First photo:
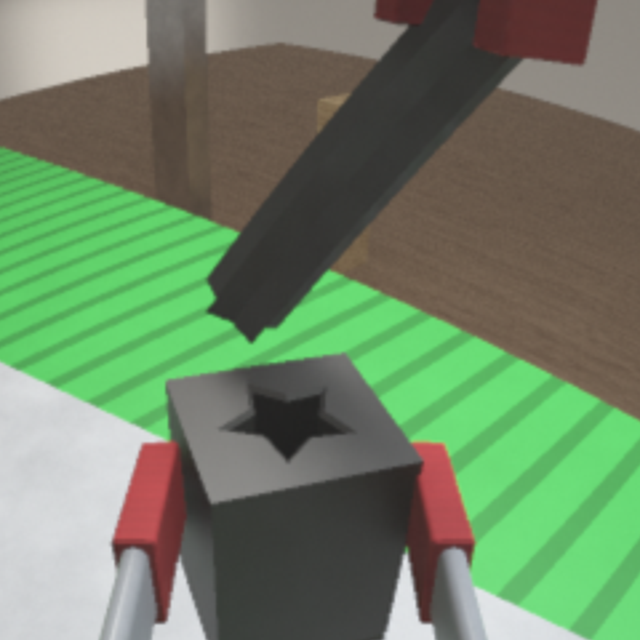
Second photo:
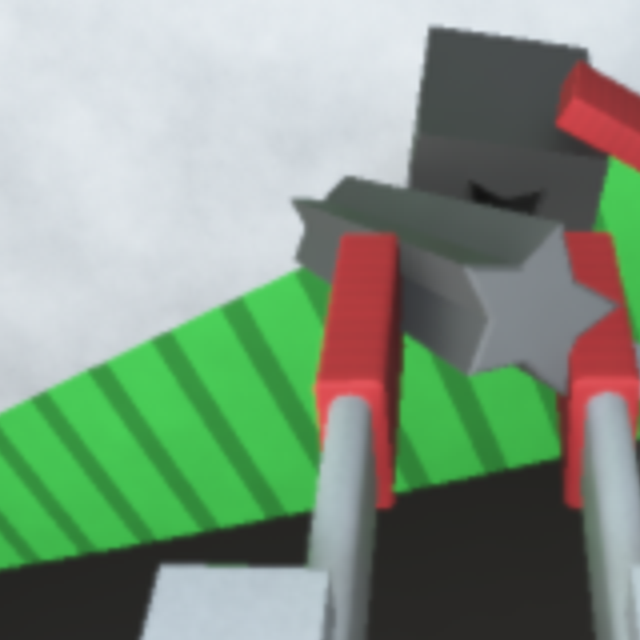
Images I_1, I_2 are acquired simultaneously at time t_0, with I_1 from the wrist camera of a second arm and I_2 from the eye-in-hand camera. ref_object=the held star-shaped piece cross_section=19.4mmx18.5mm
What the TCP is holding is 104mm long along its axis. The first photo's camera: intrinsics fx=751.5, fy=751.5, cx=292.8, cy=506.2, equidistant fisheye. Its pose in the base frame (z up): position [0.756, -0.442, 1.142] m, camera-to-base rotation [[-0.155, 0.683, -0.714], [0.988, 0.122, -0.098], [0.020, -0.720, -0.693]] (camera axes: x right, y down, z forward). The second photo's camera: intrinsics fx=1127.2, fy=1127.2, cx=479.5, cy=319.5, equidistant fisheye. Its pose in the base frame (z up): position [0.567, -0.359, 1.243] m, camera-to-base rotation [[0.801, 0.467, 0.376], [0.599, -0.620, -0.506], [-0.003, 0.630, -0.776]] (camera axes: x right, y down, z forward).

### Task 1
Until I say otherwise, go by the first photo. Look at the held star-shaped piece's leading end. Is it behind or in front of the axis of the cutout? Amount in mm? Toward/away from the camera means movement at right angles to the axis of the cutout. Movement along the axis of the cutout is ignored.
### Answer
31.2 mm behind
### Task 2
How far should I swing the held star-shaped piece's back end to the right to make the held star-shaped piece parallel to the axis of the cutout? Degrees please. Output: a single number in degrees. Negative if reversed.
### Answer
-32
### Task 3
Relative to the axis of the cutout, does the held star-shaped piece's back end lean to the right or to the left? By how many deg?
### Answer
32° right
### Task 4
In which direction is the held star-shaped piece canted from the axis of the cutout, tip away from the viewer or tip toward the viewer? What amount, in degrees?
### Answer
7° away
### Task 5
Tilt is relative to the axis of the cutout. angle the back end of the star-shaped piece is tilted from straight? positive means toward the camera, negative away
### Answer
+7°
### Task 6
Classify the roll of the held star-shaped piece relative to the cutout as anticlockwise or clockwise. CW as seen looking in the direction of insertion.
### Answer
Anticlockwise
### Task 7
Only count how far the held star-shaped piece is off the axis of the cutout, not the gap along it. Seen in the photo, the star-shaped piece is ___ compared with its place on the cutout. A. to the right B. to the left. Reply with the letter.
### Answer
B
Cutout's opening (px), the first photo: (287, 417)
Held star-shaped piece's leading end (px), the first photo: (237, 311)
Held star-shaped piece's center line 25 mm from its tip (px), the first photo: (304, 229)
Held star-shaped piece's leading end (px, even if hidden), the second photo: (332, 225)
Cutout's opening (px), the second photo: (498, 230)
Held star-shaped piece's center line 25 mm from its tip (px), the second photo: (363, 238)
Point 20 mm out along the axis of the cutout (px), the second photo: (500, 289)
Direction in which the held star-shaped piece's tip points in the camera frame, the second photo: [-0.34, -0.17, 0.93]
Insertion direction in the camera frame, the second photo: [0.00, -0.61, 0.79]
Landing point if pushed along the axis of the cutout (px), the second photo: (335, 211)
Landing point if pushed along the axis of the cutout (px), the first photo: (236, 331)
